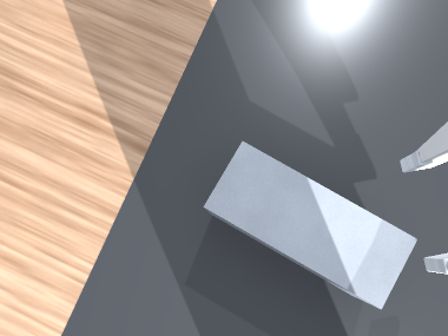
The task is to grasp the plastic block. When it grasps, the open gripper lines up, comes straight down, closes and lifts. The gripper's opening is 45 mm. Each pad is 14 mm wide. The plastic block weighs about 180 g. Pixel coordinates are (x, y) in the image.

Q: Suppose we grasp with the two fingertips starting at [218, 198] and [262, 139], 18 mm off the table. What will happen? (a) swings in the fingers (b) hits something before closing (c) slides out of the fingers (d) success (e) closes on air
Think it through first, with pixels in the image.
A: Way in: a finger hits the plastic block at [225, 200].
Answer: b
